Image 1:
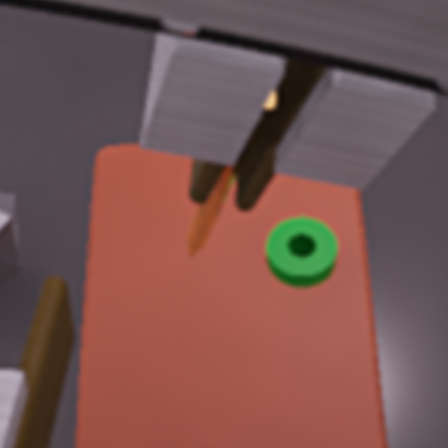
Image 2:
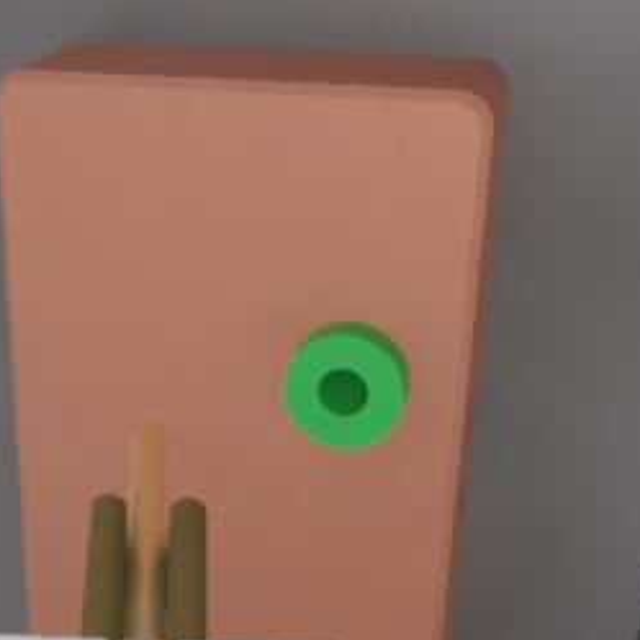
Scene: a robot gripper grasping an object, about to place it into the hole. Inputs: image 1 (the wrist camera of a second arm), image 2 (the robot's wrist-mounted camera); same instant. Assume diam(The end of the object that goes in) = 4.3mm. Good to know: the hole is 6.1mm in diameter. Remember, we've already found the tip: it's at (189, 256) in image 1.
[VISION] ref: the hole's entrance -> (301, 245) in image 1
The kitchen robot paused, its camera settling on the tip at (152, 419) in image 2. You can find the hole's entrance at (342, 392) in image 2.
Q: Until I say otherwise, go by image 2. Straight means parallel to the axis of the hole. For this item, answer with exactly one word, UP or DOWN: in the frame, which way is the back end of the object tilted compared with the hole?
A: DOWN
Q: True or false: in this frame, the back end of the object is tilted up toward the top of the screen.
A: False
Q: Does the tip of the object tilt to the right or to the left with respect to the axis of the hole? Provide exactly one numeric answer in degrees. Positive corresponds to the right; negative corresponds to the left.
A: -16.4
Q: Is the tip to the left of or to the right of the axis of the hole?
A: Left
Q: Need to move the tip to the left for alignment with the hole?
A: No
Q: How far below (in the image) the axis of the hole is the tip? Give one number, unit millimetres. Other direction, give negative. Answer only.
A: 5
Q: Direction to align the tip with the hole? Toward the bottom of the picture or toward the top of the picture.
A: Up
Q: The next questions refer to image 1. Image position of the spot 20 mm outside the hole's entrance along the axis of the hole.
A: (303, 184)
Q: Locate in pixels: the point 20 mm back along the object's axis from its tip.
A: (212, 199)
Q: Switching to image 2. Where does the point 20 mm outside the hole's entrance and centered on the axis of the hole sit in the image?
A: (307, 464)
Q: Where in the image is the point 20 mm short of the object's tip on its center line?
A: (149, 503)
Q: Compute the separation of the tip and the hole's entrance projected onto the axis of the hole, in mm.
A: 4
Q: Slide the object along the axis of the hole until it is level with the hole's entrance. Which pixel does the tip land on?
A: (162, 405)
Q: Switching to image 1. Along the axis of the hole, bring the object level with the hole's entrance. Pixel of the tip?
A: (191, 268)
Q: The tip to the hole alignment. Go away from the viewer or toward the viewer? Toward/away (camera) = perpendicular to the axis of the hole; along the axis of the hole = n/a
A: Away
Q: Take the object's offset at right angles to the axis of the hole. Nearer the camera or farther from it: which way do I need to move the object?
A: Farther from it.
